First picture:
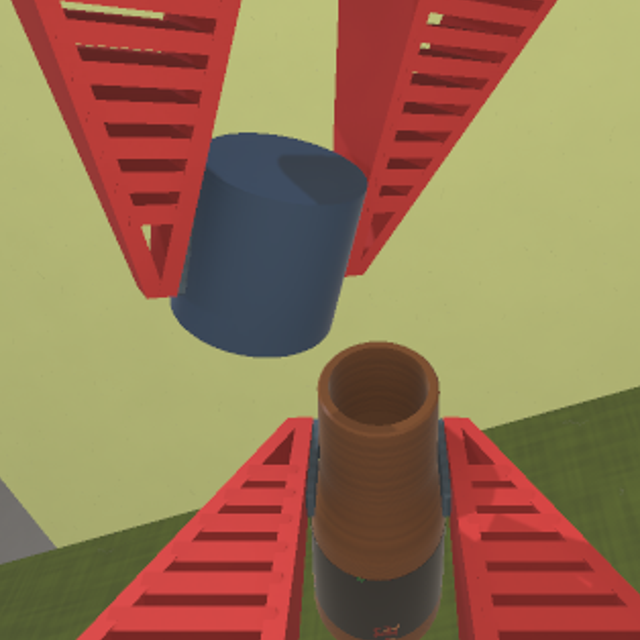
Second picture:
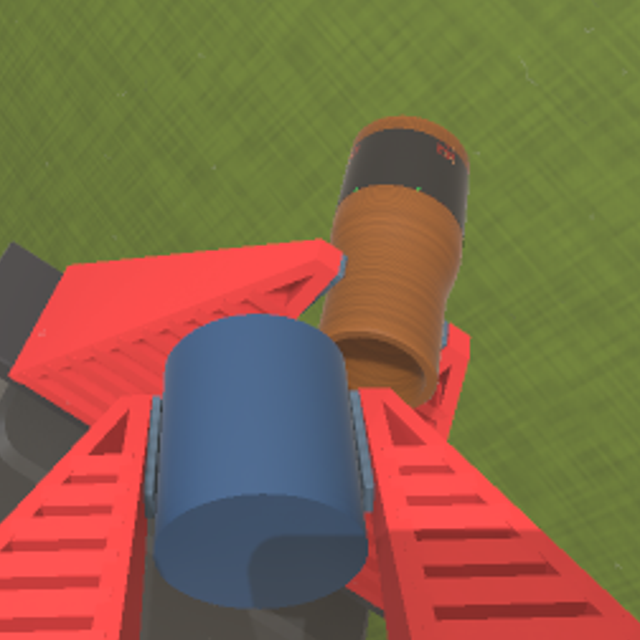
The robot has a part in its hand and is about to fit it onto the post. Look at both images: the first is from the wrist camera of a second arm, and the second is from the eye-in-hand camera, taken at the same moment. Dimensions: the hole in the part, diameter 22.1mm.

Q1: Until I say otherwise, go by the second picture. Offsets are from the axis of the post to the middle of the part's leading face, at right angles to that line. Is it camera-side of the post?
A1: Yes.
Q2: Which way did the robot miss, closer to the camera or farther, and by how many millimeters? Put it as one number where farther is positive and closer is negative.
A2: -11.2 mm
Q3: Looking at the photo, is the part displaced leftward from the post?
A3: Yes
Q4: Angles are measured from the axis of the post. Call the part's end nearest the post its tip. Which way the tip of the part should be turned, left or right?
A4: It should be turned to the right.
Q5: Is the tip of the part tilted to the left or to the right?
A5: The tip is tilted to the left.
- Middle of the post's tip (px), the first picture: (378, 383)
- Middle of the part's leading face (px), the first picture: (252, 306)
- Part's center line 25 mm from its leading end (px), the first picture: (285, 165)
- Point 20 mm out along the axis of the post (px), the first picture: (378, 285)
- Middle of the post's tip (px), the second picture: (373, 372)
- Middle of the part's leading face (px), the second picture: (254, 372)
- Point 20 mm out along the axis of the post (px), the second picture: (352, 493)
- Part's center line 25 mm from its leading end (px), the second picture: (260, 554)
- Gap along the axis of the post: 13.8 mm
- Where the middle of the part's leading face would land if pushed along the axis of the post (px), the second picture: (277, 297)
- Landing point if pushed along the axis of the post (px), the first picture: (257, 371)
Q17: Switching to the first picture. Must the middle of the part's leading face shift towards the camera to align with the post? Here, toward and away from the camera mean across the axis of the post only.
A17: Yes
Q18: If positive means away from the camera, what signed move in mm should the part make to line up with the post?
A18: -4.7 mm
